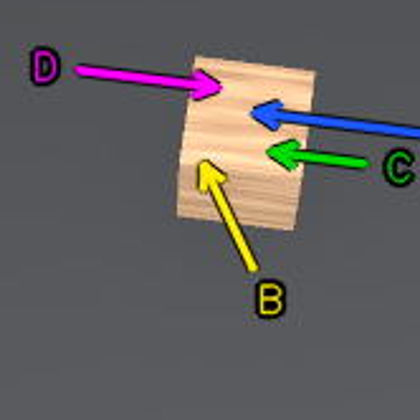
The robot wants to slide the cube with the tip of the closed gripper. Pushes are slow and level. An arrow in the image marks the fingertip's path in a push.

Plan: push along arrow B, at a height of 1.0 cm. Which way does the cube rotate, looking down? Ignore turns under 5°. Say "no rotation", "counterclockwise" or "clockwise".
clockwise
